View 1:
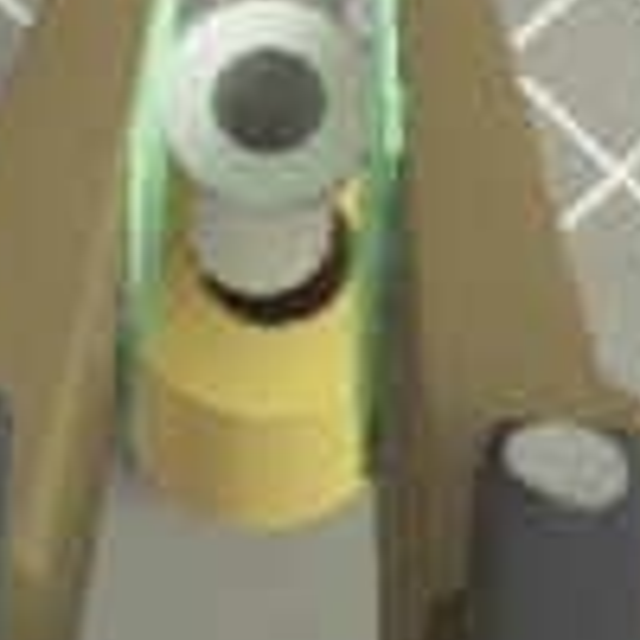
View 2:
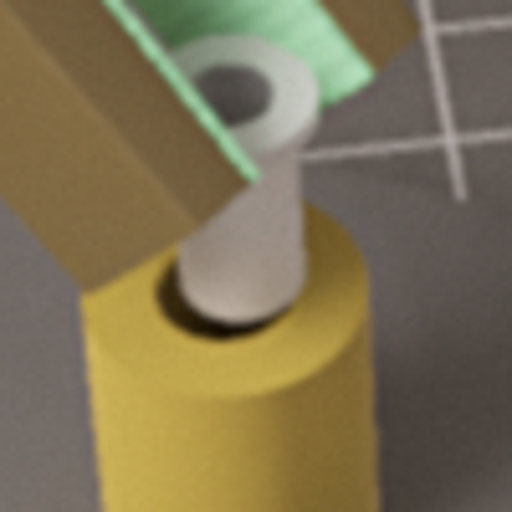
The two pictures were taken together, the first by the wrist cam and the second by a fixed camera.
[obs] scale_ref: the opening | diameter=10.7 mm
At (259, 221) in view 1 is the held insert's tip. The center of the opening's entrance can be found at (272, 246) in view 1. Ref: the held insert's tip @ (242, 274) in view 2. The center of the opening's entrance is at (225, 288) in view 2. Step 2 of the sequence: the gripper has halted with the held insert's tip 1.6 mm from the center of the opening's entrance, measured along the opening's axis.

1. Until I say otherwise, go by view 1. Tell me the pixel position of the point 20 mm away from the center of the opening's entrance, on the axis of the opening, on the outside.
(282, 127)
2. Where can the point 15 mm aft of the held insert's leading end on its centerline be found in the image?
(266, 132)
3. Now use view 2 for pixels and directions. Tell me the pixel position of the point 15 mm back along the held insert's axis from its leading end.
(233, 141)
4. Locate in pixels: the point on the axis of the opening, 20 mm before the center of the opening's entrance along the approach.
(212, 111)
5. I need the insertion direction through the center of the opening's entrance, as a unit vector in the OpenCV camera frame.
[0.02, 0.74, 0.67]
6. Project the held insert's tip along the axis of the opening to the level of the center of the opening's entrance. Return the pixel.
(243, 287)
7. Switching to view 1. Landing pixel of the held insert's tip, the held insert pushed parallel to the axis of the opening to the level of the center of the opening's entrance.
(259, 230)
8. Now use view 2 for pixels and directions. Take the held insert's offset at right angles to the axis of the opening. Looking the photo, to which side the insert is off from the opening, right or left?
Right
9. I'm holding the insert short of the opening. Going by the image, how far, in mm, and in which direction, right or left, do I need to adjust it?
1.5 mm, left
